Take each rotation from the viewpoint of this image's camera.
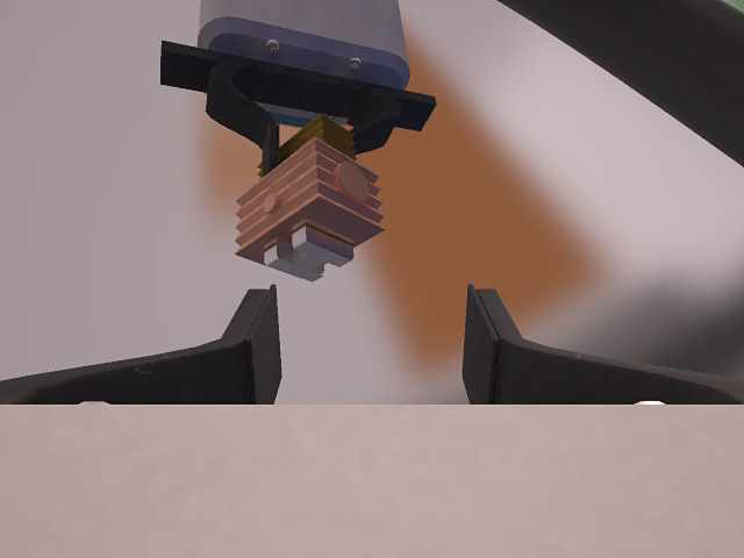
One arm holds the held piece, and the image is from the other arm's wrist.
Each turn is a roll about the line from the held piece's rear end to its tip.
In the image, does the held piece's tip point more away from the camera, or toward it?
toward
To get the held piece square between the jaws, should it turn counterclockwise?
yes
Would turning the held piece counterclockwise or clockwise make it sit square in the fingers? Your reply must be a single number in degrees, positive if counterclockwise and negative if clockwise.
27
